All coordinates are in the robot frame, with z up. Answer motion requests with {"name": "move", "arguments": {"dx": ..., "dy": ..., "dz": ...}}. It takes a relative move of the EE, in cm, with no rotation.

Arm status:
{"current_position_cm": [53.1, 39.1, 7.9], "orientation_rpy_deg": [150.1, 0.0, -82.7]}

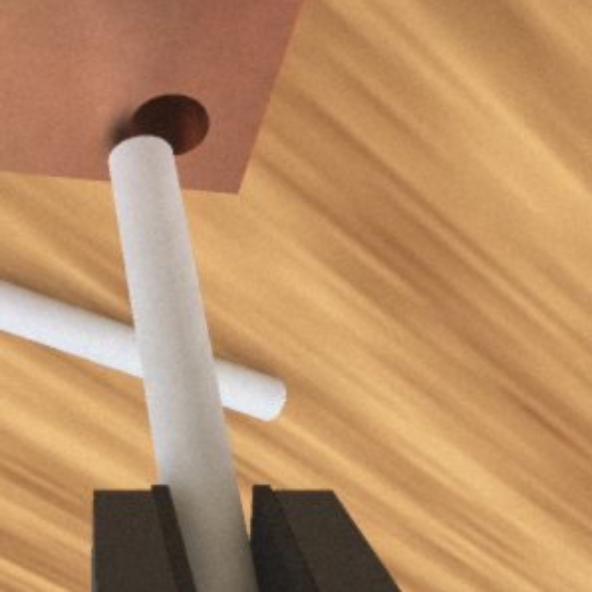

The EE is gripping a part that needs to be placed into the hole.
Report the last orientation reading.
[150.1, 0.0, -82.7]
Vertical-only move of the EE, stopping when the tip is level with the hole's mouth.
{"name": "move", "arguments": {"dx": 0.0, "dy": 0.0, "dz": -0.2}}
